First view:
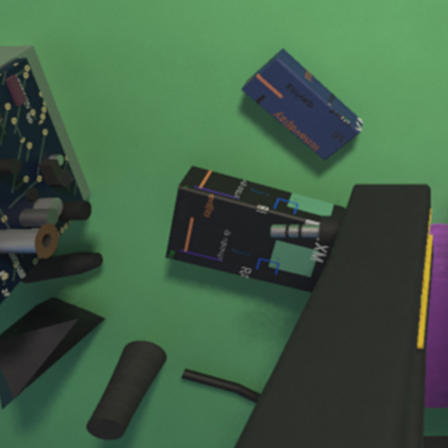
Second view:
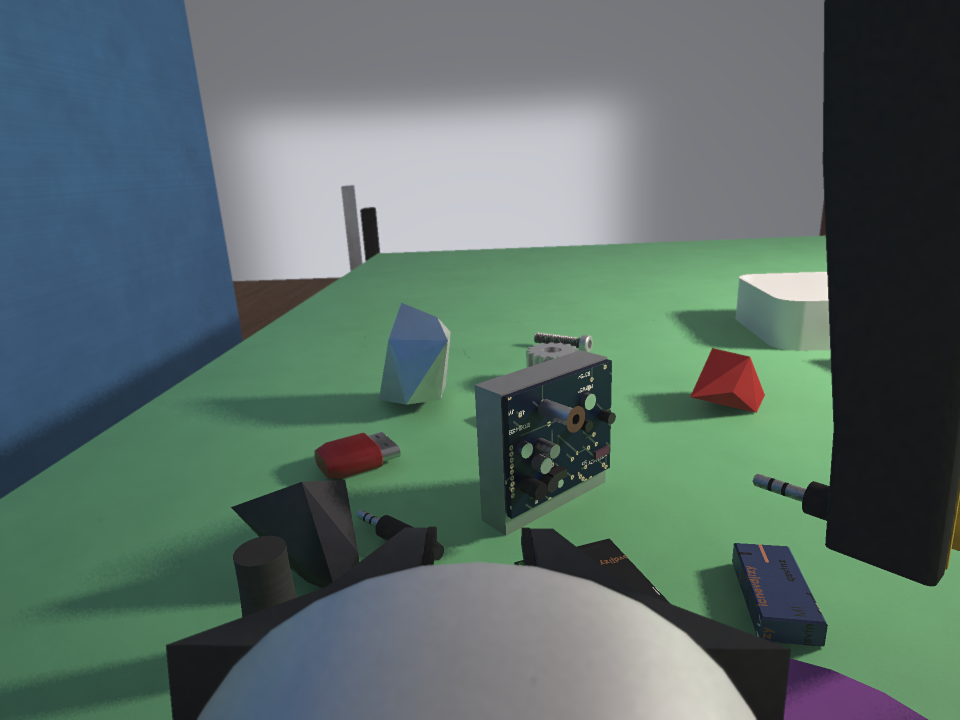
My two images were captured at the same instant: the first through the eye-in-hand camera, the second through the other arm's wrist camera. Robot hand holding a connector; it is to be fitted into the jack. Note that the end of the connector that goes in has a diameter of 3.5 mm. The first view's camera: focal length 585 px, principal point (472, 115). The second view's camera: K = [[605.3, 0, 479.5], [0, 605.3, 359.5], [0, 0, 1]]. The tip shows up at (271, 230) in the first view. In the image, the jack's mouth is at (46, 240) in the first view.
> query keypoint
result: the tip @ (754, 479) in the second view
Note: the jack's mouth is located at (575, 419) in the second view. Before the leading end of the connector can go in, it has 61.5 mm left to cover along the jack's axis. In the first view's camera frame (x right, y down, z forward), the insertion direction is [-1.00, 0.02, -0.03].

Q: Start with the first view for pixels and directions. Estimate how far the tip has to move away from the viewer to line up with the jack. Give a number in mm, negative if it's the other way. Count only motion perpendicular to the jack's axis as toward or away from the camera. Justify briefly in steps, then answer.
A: The first view: tip at (271, 230), jack at (46, 240)
The second view: tip at (754, 479), jack at (575, 419)
Let g be the gap along the axis, d the offset away from the first view's camera, and s the offset downward in the first view
s ≈ -1.1 mm
In the first view it looks 50.1 mm out along the axis: 0.83 g + 0.56 d = 50.1
In the second view it looks -1.7 mm across the axis (down is positive): 0.99 d - 0.17 s = -1.7
Solving: g = 61.6 mm, d = -1.9 mm
Final answer: 1.9

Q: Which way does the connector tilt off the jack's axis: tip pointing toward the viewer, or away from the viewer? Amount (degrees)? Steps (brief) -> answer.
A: If it were straight, the connector would be seen about 73° from end-on
It's seen about 72° from end-on
Its back end leans 73 - 72 = 1° toward the viewer, so its tip points away from the viewer
Final answer: away, 1 degree

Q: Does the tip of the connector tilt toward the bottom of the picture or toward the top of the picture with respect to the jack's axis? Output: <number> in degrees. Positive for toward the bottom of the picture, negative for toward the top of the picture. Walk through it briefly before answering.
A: Tip at (271, 230)
10 mm back along its center line: (308, 231)
If it were straight, that would be at (308, 230)
The difference has a component of 1.0 px toward the bottom of the picture
At about 3.7 px/mm, that's 1.0 / 3.7 = 0.3 mm
Its back end leans asin(0.3 / 10) = 2° that way, so its tip points toward the top of the picture
Final answer: -2
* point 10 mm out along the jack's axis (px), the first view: (83, 239)
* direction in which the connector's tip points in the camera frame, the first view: [-1.00, 0.00, 0.00]
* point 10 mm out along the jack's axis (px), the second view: (598, 427)
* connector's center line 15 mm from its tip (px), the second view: (813, 498)
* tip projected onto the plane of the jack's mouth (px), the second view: (579, 415)
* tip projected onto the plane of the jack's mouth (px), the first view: (42, 236)
